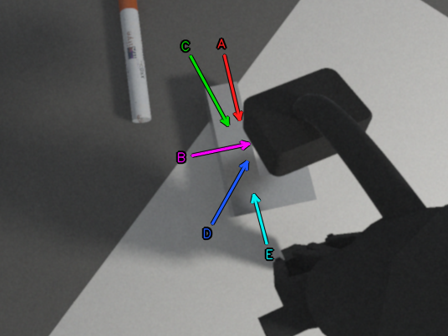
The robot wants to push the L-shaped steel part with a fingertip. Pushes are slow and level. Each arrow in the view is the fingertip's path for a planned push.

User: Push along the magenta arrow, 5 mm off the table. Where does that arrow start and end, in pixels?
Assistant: From (192, 155) to (248, 143)

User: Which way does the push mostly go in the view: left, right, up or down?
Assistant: right

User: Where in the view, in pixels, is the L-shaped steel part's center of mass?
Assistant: (247, 160)

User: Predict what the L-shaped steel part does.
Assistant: It slides, and turns clockwise by about 30° (seen from above).
